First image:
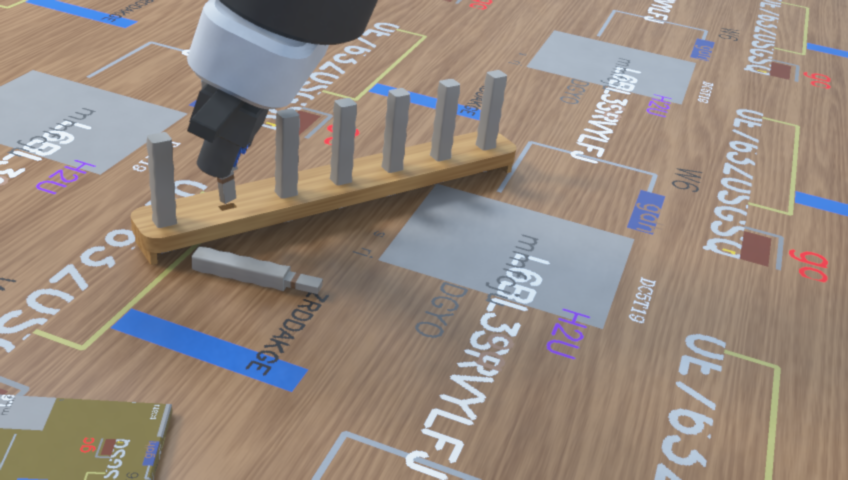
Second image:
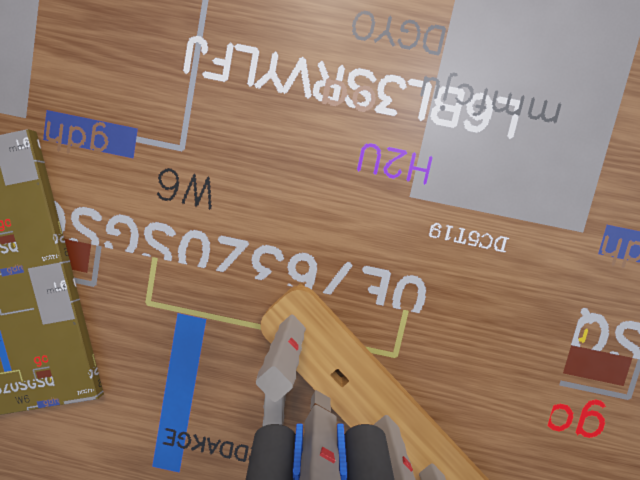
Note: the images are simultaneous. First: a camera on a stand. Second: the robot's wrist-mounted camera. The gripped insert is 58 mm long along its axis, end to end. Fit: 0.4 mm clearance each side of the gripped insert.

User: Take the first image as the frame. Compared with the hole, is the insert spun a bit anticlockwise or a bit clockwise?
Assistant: anticlockwise
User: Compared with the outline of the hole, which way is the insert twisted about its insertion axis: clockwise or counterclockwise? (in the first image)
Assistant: It's twisted counterclockwise.
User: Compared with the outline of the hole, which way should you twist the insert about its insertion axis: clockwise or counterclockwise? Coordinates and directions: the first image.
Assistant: Twist it clockwise.
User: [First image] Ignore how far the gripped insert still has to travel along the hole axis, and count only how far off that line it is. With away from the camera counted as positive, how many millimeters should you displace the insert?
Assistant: 8.6 mm
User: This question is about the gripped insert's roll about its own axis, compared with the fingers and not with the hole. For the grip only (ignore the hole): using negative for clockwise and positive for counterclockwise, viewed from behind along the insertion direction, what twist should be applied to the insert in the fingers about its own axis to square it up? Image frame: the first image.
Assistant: 29°
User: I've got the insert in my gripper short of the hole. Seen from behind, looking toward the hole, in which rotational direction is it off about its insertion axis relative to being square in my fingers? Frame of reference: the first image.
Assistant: Clockwise
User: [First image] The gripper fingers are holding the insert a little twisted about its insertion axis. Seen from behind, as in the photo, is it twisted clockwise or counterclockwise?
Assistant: Clockwise
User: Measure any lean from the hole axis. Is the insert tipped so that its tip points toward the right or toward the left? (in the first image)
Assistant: Its tip points toward the right.
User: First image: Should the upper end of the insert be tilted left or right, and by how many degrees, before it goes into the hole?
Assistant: Right, 5 degrees
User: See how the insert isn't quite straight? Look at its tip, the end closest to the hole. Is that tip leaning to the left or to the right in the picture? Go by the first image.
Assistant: Right
